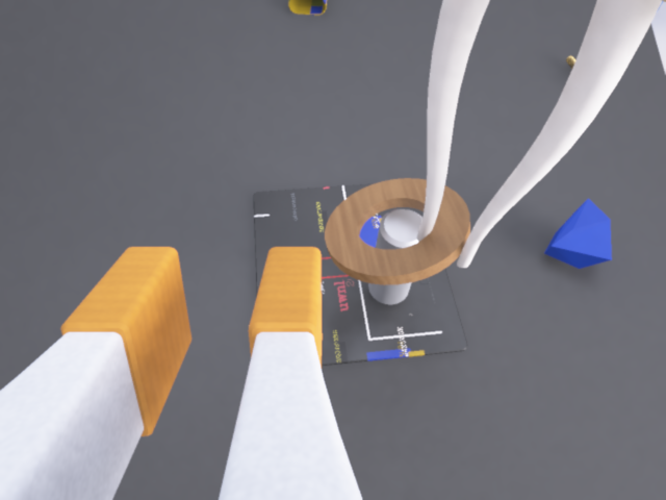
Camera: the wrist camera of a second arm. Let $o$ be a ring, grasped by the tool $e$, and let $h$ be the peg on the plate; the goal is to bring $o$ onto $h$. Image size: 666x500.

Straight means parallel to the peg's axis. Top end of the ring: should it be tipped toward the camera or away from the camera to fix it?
toward
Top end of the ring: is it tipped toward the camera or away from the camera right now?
away
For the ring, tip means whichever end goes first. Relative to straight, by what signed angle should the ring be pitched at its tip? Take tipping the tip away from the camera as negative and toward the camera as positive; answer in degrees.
-8°
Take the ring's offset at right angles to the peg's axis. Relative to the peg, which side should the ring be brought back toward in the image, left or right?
Right
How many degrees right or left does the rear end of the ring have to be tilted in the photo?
18° right.
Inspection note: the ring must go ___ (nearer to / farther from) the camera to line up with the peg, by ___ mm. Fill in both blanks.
Farther from, 12.8 mm
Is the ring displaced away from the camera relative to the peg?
No
